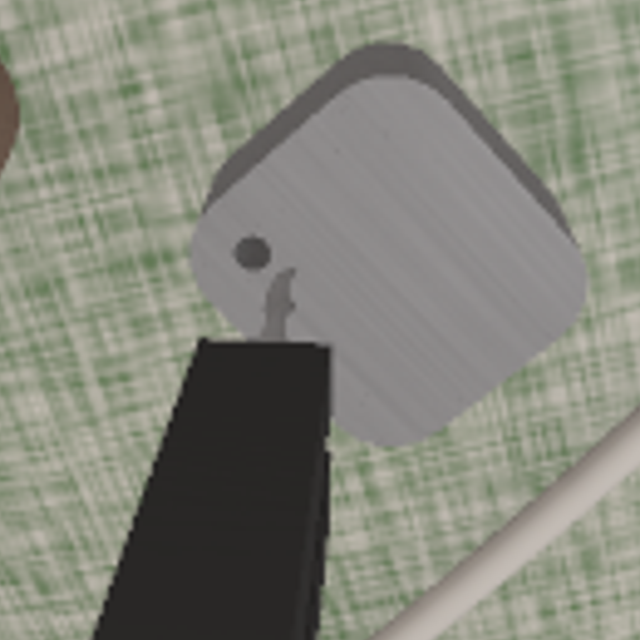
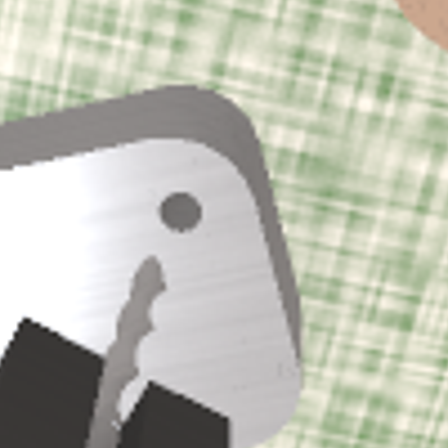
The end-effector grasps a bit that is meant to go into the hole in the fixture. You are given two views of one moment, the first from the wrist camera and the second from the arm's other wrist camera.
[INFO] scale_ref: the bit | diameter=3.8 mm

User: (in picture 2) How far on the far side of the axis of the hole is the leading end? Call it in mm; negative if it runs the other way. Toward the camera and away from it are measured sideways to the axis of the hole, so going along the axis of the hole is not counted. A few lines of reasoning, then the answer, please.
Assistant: Picture 2: leading end at (154, 271), hole at (180, 212)
Picture 1: leading end at (284, 277), hole at (252, 253)
Let g be the gap along the axis, d the offset away from picture 2's camera, and s the offset to the right in picture 2
s ≈ -1.4 mm
In picture 2 it looks 6.9 mm out along the axis: 0.4 g + 0.92 d + 0.01 s = 6.9
In picture 1 it looks 2.0 mm out along the axis: 0.4 g - 0.45 d - 0.8 s = 2.0
Solving: g = 7.2 mm, d = 4.4 mm
Answer: +4.4
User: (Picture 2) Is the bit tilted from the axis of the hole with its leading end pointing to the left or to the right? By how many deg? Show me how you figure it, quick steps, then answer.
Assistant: Leading end at (154, 271)
30 mm back along its center line: (107, 406)
If it were straight, that would be at (121, 414)
The difference has a component of 15.4 px to the left
At about 11.16 px/mm, that's 15.4 / 11.16 = 1.4 mm
Its tail end leans asin(1.4 / 30) = 3° that way, so its leading end points to the right
Answer: Right, 3°
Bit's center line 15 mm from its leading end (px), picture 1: (276, 336)
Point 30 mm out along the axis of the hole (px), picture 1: (228, 361)
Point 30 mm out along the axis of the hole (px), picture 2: (153, 338)
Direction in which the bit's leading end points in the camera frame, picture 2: [0.07, -0.28, 0.96]
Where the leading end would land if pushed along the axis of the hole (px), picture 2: (160, 243)
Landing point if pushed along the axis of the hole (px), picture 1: (287, 255)
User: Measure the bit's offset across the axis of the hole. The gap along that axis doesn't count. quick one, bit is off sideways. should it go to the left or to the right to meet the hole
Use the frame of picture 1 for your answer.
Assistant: to the left
